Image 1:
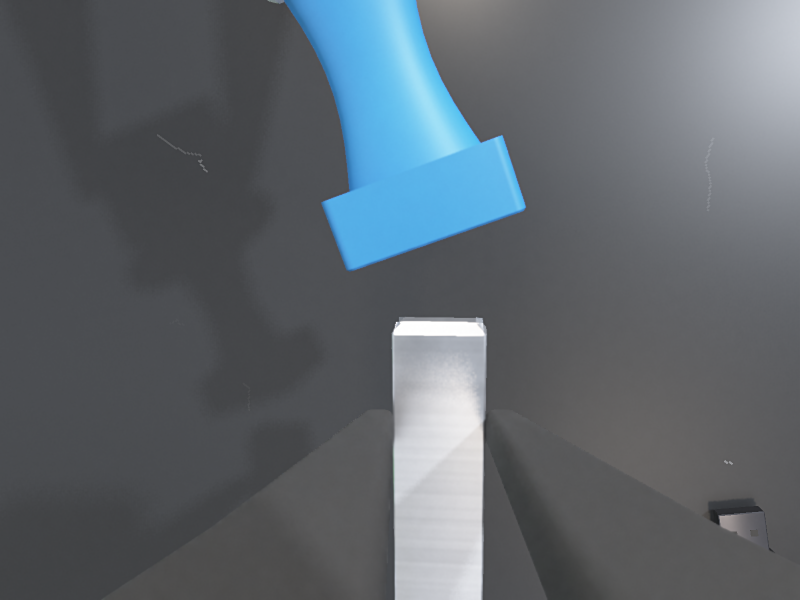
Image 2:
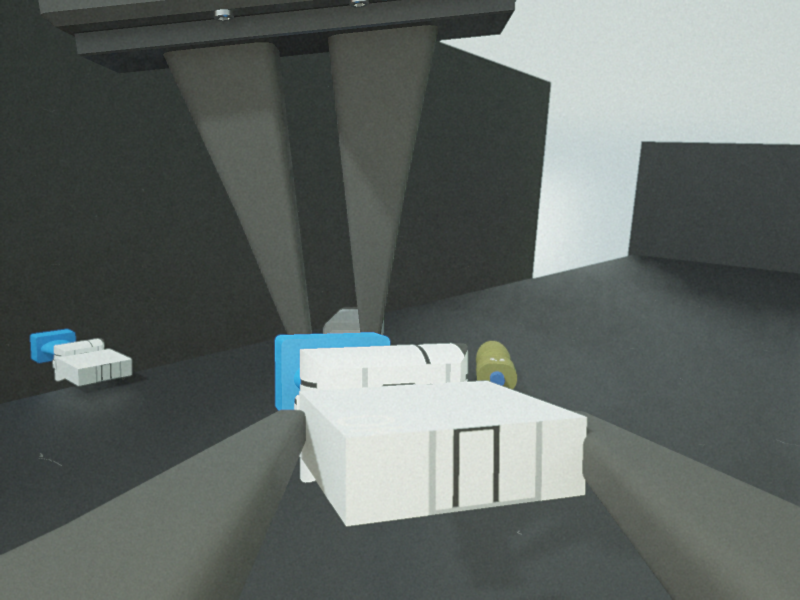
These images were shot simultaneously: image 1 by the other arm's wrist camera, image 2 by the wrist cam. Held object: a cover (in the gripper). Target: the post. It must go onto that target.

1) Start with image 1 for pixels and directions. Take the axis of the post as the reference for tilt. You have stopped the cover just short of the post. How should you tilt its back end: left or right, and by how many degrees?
Right, 19°
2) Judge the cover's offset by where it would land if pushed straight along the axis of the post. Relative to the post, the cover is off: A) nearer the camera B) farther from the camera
A
